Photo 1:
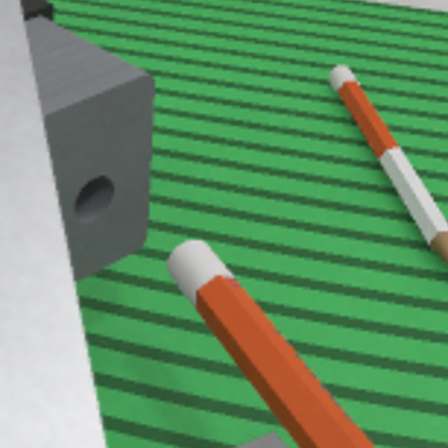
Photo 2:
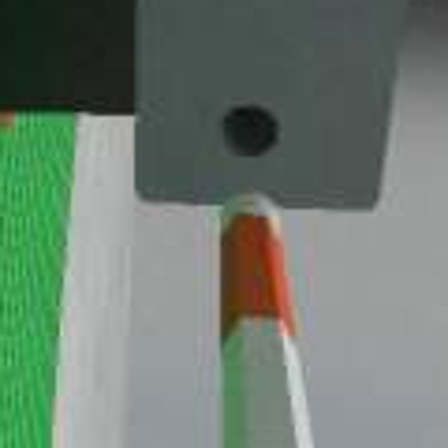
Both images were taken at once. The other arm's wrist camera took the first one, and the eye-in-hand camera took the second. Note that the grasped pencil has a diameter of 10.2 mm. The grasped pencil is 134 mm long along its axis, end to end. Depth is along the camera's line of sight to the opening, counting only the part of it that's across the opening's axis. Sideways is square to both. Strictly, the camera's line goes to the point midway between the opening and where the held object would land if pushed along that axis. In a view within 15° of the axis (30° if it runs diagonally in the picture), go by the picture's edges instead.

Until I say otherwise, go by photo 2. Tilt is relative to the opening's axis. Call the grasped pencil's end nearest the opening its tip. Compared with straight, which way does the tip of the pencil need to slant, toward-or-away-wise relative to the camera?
Toward the camera
